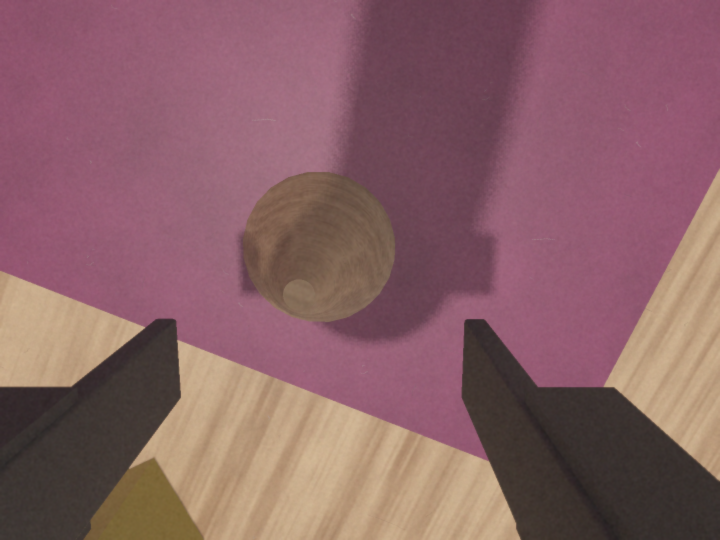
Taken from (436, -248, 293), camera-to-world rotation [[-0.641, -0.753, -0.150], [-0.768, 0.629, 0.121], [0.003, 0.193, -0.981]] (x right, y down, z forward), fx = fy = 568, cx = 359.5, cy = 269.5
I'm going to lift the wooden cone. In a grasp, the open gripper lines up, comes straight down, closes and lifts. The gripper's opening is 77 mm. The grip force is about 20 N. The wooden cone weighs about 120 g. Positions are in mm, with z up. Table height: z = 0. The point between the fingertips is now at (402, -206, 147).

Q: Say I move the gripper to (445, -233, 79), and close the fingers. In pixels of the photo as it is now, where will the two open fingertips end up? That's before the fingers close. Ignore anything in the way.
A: (207, 168) and (414, 168)

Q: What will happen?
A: The fingers miss it, and close on air.
